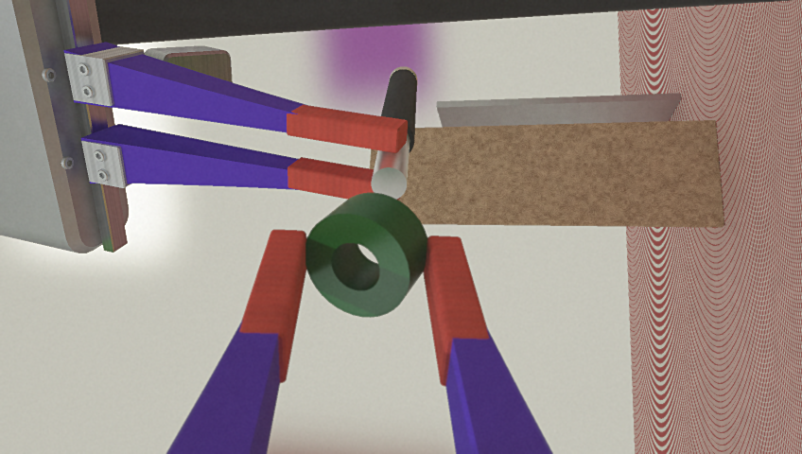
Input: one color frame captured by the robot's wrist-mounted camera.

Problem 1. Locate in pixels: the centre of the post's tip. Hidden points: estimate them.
[389, 184]

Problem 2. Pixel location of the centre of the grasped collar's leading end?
[379, 242]

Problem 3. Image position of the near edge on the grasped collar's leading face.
[386, 194]

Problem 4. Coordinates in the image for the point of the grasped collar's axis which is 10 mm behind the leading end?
[363, 258]

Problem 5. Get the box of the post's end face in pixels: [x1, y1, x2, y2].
[371, 167, 406, 200]

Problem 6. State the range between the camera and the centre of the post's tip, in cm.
18.2 cm

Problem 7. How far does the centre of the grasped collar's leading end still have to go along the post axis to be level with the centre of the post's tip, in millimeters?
38.9 mm

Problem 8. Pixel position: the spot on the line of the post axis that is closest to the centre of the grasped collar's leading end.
[380, 242]

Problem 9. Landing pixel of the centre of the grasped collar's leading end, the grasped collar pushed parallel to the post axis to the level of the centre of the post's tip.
[387, 184]

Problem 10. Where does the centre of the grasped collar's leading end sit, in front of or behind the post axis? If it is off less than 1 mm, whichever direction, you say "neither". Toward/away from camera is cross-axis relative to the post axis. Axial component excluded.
neither

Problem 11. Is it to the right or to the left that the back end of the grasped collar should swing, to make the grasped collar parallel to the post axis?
Right

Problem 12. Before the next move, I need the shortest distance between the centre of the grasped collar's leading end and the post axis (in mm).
0.4
